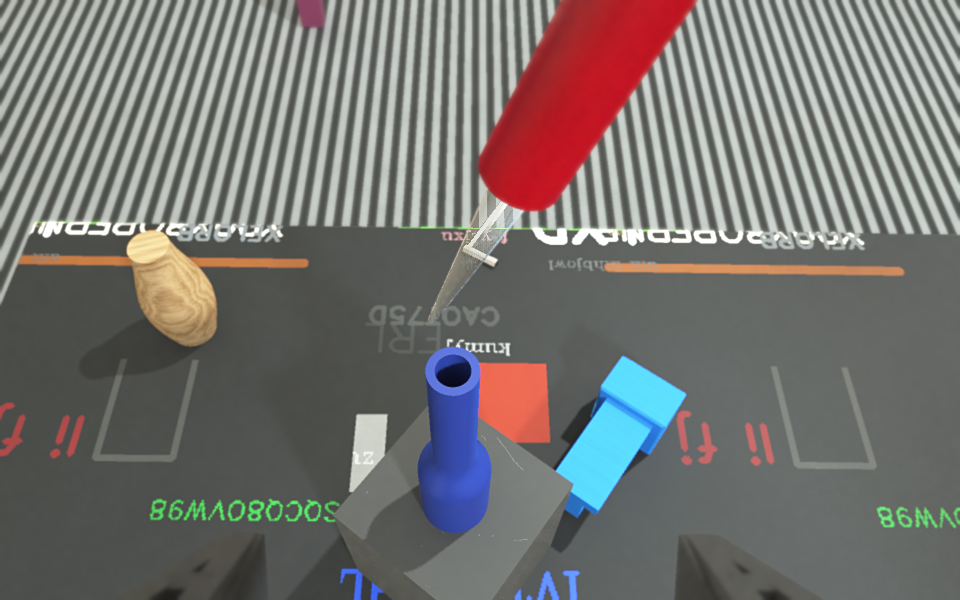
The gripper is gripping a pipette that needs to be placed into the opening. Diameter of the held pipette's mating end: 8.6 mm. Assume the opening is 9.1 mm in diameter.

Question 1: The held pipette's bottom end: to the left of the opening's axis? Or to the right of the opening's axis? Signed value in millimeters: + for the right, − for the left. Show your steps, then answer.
Lower end at (431, 320), opening at (453, 370)
Gap along the axis ≈ 18.1 mm
Pushed straight in, it lands at (433, 358)
Its miss has a component of 18.7 px to the left
Scale that way ≈ 4.08 px/mm
Offset = 18.7 / 4.08 = 4.6 mm
Answer: -4.6
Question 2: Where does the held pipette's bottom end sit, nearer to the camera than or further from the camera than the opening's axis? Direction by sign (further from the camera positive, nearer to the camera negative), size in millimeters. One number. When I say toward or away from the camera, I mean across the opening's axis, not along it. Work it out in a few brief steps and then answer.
Lower end at (431, 320), opening at (453, 370)
Gap along the axis ≈ 18.1 mm
Pushed straight in, it lands at (433, 358)
Its miss has a component of 13.0 px further from the camera
Scale that way ≈ 3.61 px/mm
Offset = 13.0 / 3.61 = 3.6 mm
Answer: 3.6
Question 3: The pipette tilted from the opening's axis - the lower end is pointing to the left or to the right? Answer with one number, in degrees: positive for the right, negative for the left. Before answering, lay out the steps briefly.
Lower end at (431, 320)
50 mm back along its center line: (515, 182)
If it were straight, that would be at (422, 166)
The difference has a component of 92.6 px to the right
At about 5.83 px/mm, that's 92.6 / 5.83 = 15.9 mm
Its top leans asin(15.9 / 50) = 19° that way, so its lower end points to the left
Answer: -19
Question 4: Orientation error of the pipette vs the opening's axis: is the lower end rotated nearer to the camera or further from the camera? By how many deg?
2° further
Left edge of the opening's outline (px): (434, 371)
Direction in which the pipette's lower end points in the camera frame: [-0.33, 0.49, 0.80]
